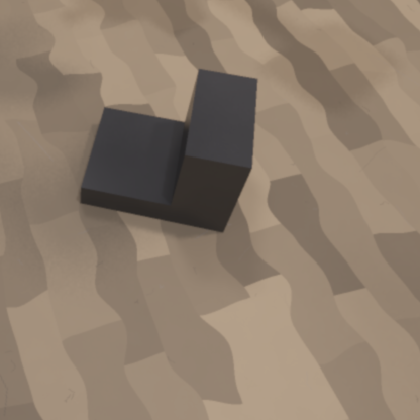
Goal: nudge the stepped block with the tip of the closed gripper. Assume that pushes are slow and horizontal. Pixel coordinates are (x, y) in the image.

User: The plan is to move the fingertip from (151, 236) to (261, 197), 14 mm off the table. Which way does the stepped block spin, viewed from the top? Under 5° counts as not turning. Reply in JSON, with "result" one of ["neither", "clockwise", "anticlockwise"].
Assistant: {"result": "anticlockwise"}
